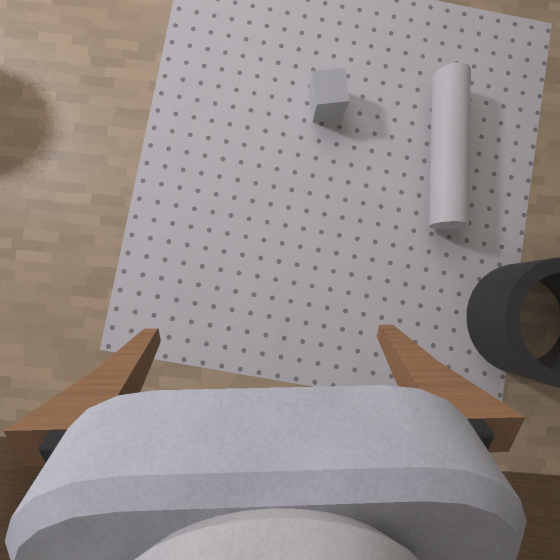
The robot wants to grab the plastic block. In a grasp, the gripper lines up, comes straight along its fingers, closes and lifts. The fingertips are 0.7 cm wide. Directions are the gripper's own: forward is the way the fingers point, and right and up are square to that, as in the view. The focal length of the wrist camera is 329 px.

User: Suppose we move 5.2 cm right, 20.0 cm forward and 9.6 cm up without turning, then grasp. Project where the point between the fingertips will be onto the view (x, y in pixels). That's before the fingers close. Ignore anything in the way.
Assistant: (328, 96)

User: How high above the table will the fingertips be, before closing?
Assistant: 2.3 cm

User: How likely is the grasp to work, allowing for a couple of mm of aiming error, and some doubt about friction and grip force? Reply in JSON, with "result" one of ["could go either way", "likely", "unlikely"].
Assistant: {"result": "likely"}

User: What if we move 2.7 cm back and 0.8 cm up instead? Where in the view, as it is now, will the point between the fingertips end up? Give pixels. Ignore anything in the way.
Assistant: (270, 360)

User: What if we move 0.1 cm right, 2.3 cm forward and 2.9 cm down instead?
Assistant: (272, 351)

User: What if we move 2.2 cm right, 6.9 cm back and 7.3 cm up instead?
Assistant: (429, 188)

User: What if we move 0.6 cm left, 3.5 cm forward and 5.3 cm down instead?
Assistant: (260, 371)
